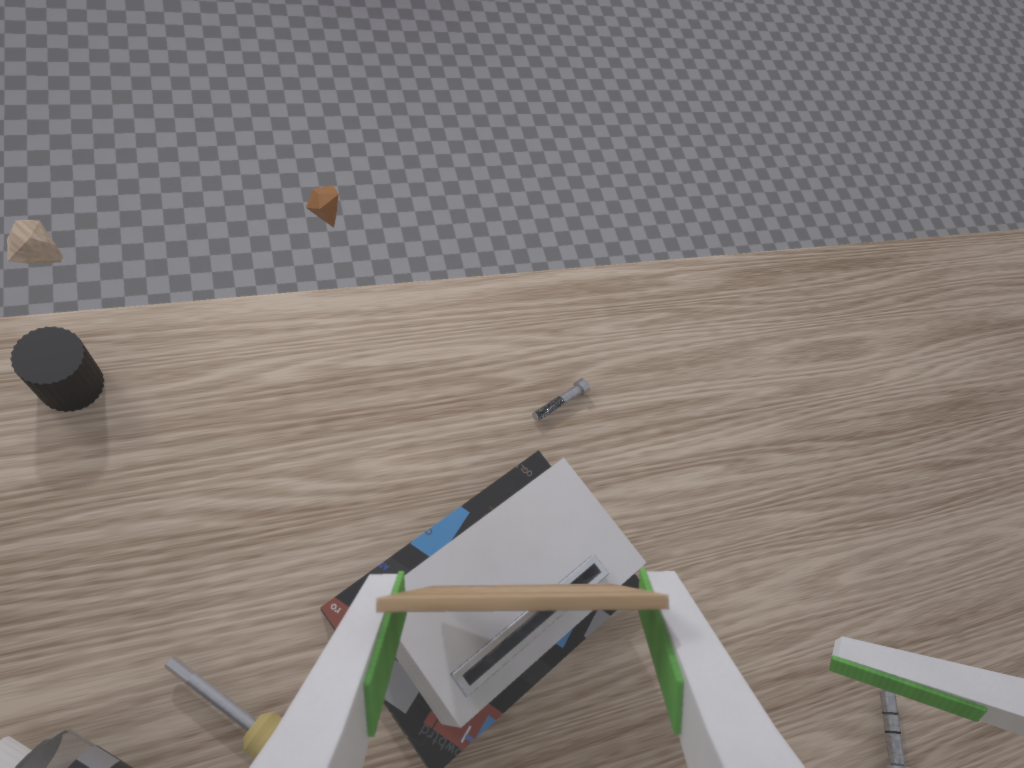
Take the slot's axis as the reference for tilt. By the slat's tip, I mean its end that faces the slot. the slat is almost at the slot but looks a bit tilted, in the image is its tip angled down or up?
its tip is angled up.

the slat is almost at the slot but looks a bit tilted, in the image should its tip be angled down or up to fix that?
its tip should be angled down.

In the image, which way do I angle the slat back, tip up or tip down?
Tip down

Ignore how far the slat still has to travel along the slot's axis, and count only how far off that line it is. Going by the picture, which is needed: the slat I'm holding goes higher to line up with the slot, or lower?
lower

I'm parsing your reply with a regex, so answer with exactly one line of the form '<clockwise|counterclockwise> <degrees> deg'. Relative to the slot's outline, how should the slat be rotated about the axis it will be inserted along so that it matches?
counterclockwise 37 deg

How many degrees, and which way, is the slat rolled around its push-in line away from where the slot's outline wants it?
37° clockwise.

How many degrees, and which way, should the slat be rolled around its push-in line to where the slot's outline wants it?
37° counterclockwise.

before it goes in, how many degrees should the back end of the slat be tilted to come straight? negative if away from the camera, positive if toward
-17°

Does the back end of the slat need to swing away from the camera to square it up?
Yes

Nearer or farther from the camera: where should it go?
farther
